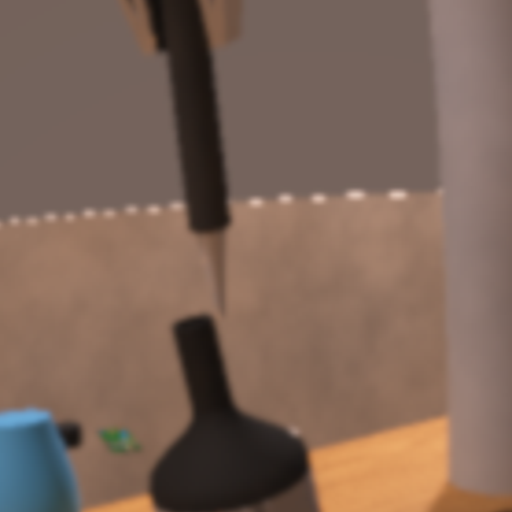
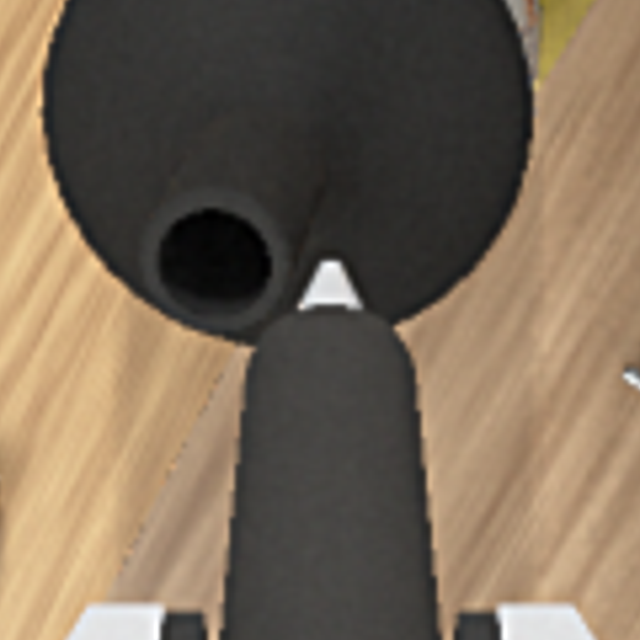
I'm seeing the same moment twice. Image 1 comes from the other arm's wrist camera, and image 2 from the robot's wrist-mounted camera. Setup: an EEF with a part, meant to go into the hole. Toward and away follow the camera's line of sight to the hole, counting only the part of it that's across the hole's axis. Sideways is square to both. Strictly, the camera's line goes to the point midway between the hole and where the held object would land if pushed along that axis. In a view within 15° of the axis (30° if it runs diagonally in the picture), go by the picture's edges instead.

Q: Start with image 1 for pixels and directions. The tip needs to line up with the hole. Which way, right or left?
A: left
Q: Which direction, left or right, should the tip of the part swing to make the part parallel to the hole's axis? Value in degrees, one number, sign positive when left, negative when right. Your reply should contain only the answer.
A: -6
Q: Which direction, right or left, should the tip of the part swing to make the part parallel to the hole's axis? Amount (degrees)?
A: right, 6°
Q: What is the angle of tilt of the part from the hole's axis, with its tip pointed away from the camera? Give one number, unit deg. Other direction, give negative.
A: 2
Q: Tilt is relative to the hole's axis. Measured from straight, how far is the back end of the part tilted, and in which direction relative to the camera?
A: 2°, toward the camera
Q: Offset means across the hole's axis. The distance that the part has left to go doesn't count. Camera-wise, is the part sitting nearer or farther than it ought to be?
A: nearer
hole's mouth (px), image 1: (192, 320)
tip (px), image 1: (221, 316)
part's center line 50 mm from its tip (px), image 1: (200, 147)
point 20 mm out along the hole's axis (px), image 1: (177, 256)
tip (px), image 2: (330, 270)
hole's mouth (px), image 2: (214, 263)
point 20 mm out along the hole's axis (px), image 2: (175, 346)
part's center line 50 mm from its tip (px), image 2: (330, 512)
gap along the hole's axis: 0.2 mm
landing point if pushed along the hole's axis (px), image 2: (330, 269)
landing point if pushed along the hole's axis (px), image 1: (221, 317)
